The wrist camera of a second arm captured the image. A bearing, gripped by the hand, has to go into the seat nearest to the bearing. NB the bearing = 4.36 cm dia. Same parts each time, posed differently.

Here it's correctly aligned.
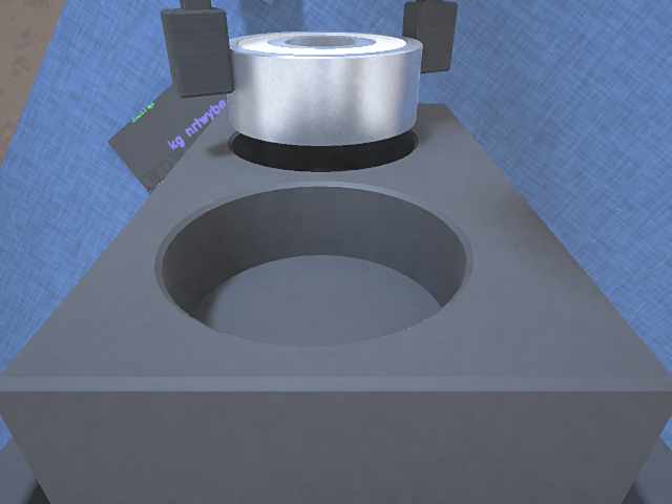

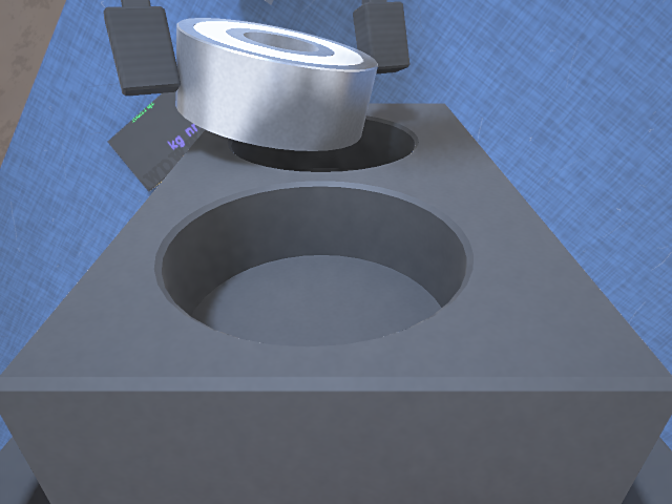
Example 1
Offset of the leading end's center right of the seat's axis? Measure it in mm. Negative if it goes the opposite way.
-12

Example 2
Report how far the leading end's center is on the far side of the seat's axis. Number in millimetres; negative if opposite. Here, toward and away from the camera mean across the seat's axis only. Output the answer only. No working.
1

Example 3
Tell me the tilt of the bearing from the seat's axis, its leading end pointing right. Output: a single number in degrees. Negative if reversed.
-11
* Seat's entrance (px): [323, 137]
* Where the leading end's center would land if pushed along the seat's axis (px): [273, 136]

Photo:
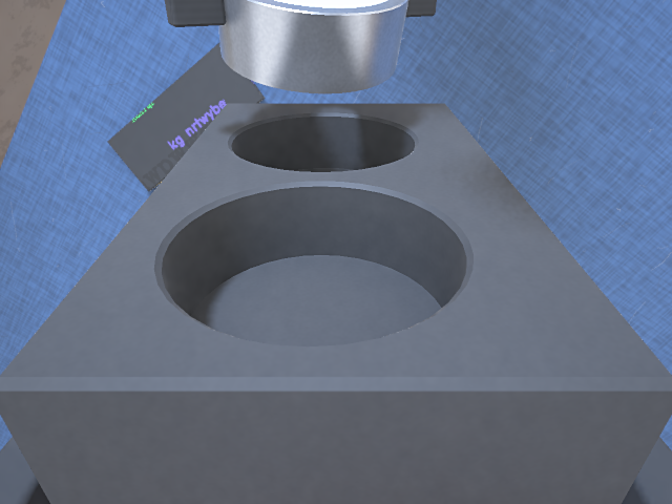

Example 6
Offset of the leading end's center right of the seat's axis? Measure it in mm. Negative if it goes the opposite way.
-3

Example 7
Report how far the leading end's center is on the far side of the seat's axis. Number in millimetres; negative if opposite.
14

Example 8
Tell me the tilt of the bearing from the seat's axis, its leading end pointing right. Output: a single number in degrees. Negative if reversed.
-5
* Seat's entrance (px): [323, 137]
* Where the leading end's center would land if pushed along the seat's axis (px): [311, 121]

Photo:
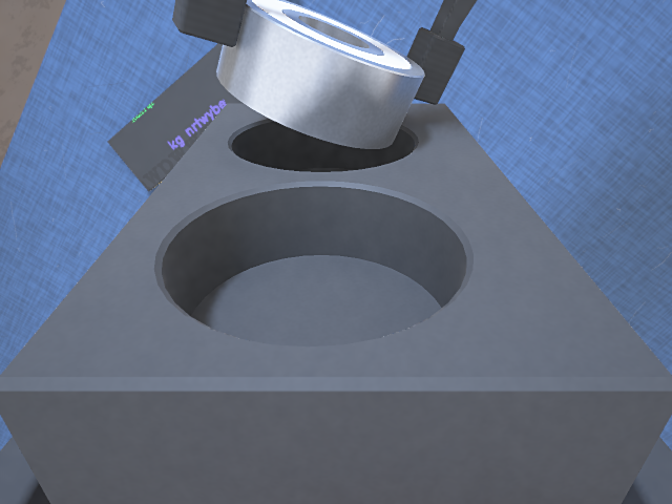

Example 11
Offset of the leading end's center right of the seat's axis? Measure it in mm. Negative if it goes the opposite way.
-3

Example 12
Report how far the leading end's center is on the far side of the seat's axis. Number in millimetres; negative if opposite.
1

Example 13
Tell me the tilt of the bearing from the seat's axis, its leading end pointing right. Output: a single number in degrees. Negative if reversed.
-21
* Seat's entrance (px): [323, 137]
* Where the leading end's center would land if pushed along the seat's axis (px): [310, 136]

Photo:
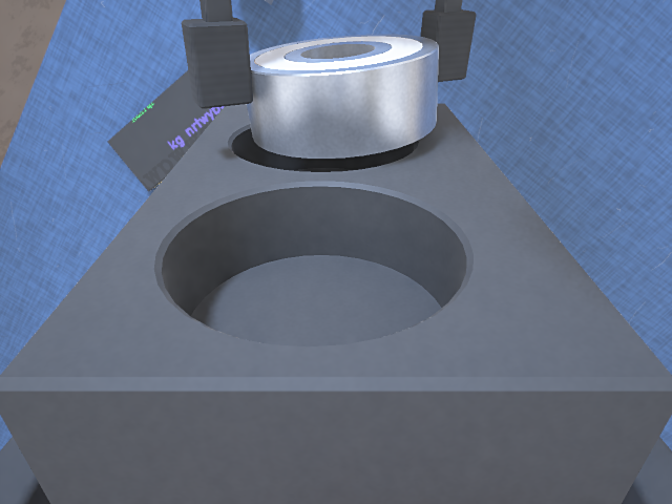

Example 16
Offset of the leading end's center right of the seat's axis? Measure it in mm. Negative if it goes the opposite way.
5

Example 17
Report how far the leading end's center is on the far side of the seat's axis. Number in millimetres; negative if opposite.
0

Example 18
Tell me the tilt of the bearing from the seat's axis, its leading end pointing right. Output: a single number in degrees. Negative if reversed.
5
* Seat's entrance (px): [323, 137]
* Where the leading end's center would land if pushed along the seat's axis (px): [343, 137]

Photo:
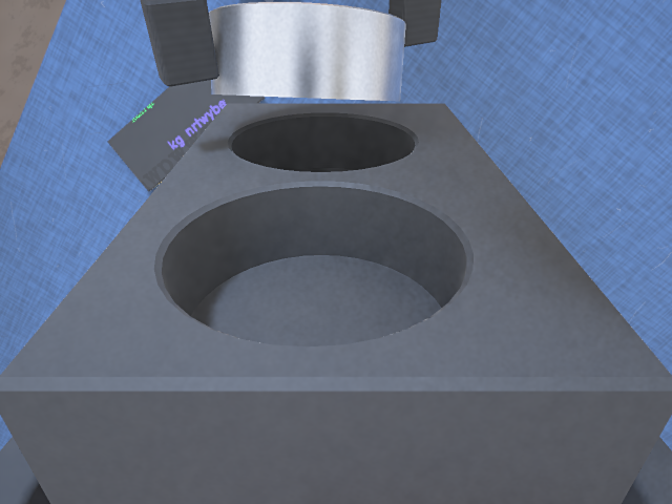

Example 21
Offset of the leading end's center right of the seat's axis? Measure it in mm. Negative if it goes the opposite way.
-4

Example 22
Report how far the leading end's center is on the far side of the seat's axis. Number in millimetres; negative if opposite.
2

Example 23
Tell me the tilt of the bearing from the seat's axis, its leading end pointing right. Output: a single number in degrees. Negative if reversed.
-3
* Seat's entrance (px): [323, 137]
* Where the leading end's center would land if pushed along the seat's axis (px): [308, 135]

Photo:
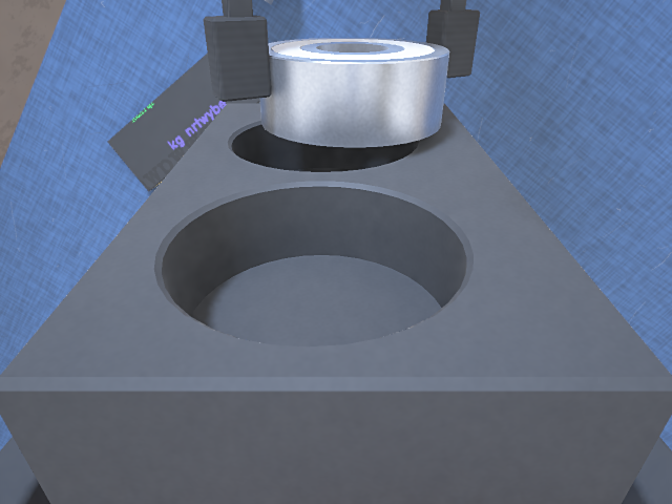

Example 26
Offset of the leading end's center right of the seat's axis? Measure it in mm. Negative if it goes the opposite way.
7

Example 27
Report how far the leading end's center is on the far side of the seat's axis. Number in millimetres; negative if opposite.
3

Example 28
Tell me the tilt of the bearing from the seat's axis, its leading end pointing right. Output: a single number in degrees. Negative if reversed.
0
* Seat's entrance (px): [323, 137]
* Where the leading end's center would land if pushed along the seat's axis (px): [350, 133]

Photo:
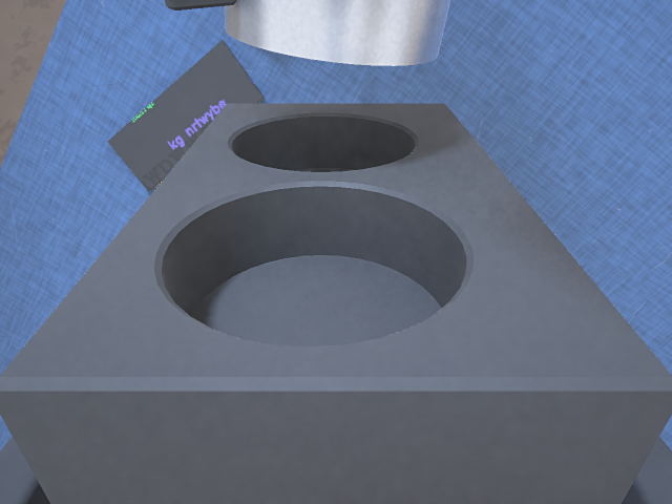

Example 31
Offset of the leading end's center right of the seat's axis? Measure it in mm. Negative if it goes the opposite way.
2

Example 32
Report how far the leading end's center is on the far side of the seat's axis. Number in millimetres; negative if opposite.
-6

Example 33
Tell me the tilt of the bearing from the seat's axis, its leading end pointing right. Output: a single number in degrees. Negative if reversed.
-6
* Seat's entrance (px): [323, 137]
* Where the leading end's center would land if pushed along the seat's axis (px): [333, 145]
